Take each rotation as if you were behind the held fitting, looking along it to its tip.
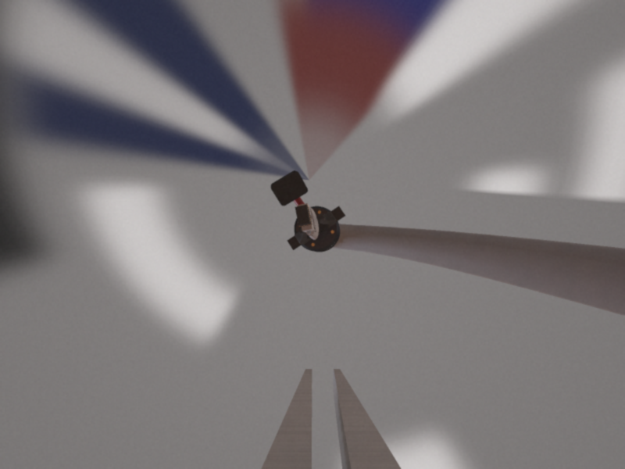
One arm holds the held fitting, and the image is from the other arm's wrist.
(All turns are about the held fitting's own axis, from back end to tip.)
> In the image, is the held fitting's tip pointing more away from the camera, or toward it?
toward
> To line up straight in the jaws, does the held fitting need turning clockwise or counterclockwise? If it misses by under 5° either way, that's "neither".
clockwise
